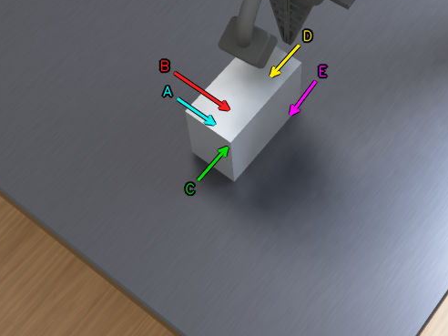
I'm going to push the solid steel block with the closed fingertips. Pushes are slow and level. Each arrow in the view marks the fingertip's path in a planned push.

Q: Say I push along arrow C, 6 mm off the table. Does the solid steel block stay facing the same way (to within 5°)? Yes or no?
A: Yes
